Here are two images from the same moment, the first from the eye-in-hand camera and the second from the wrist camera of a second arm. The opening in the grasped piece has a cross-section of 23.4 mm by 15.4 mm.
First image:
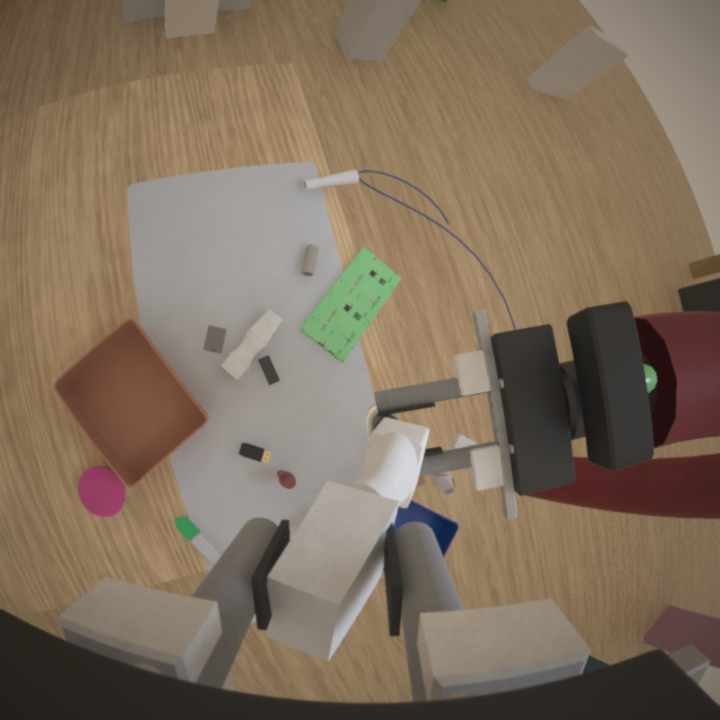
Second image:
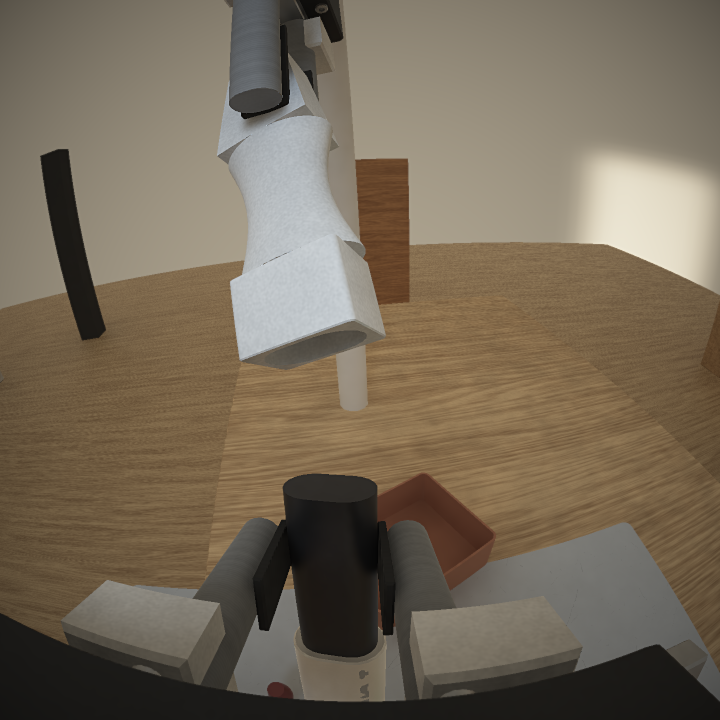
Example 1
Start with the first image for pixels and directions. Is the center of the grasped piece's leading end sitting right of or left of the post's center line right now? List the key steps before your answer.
Leading end at (400, 452), post at (388, 439)
Gap along the axis ≈ 33.1 mm
Pushed straight on, it lands at (394, 442)
Its miss has a component of 5.8 px right
Scale that way ≈ 2.03 px/mm
Offset = 5.8 / 2.03 = 2.9 mm
Final answer: Right
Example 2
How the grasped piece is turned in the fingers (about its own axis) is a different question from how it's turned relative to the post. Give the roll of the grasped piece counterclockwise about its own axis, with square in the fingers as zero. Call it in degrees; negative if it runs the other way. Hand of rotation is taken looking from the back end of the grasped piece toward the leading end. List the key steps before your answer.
Across its leading end, its midline runs from (377, 446) to (423, 458)
Square in the fingers, that would run from (377, 449) to (423, 455)
So it's rolled about 8° clockwise
Final answer: -8
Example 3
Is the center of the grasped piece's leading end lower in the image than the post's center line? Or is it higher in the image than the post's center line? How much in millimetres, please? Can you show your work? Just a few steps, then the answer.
Leading end at (400, 452), post at (388, 439)
Gap along the axis ≈ 33.1 mm
Pushed straight on, it lands at (394, 442)
Its miss has a component of 2.5 px down in the image
Scale that way ≈ 2.01 px/mm
Offset = 2.5 / 2.01 = 1.2 mm
Final answer: 1.2 mm lower
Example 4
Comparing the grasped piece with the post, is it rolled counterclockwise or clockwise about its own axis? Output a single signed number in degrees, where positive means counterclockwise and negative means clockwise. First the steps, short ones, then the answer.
Across its leading end, its midline runs from (377, 446) to (423, 458)
Matched to the post, that would run from (377, 450) to (423, 454)
So it's rolled about 11° clockwise
Final answer: -11
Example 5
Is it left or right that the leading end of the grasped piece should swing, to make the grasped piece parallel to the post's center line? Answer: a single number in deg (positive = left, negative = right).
17
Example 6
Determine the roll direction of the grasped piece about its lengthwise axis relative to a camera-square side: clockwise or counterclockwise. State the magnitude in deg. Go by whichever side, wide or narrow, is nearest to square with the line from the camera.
15 degrees counterclockwise
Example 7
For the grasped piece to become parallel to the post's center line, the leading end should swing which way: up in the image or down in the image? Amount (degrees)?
14 degrees down
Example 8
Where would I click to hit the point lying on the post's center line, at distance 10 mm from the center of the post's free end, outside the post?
(389, 442)
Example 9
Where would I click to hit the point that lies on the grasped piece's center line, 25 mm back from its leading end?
(385, 479)
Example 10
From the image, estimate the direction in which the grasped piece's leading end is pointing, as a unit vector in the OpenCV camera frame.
[0.30, -0.17, 0.94]
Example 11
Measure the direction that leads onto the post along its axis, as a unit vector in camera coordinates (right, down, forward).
[0.01, 0.08, 1.00]
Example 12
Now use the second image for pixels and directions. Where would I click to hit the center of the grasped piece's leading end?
(314, 349)
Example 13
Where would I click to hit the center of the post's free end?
(329, 487)
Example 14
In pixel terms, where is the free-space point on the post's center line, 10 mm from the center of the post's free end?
(327, 448)
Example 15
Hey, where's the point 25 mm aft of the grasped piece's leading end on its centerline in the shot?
(295, 248)
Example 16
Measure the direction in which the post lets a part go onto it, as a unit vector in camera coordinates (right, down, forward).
[0.02, 0.99, 0.12]
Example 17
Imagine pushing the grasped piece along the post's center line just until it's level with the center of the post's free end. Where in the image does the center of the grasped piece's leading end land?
(321, 491)
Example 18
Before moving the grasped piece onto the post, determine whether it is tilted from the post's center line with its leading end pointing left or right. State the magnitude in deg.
9 degrees right
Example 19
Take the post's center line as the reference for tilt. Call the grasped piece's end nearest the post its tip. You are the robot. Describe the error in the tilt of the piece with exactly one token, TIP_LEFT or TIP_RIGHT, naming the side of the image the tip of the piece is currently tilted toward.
TIP_RIGHT
